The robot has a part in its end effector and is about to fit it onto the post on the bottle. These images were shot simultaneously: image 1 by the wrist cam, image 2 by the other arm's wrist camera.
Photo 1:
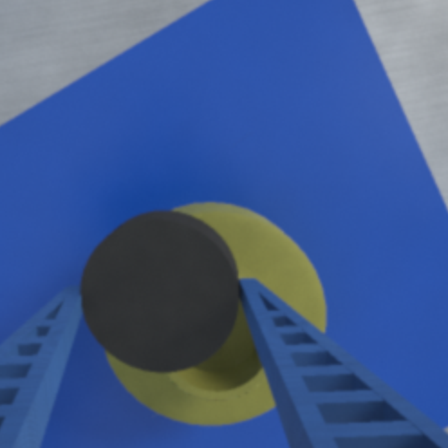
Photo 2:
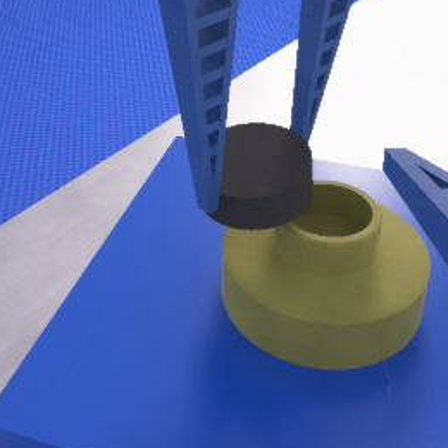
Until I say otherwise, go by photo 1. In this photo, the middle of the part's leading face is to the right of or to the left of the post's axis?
Left
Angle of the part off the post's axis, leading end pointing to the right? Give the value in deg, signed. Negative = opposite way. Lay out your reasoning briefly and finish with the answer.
Leading end at (165, 282)
10 mm back along its center line: (160, 292)
If it were straight, that would be at (165, 292)
The difference has a component of 4.9 px to the left
At about 3.59 px/mm, that's 4.9 / 3.59 = 1.4 mm
Its back end leans asin(1.4 / 10) = 8° that way, so its leading end points to the right
Final answer: 8
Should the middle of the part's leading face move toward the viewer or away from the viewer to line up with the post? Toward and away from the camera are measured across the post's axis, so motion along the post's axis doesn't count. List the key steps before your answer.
Photo 1: leading end at (165, 282), post at (218, 344)
Photo 2: leading end at (254, 189), post at (328, 209)
Let g be the gap along the axis, d the offset away from photo 1's camera, and s the offset to the right in photo 1
s ≈ -13.0 mm
In photo 1 it looks -21.2 mm out along the axis: 0.39 g + 0.92 d + 0.09 s = -21.2
In photo 2 it looks 3.8 mm out along the axis: 0.8 g - 0.26 d + 0.53 s = 3.8
Solving: g = 5.5 mm, d = -24.1 mm
Final answer: Away
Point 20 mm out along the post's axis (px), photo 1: (225, 372)
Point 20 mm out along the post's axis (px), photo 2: (332, 164)
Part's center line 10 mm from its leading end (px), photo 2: (252, 169)
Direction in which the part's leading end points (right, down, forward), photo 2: [0.11, 0.81, 0.58]
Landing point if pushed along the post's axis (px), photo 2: (254, 201)
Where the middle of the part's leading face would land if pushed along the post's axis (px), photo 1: (165, 277)
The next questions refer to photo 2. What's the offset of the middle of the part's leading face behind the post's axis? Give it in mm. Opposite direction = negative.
0.8
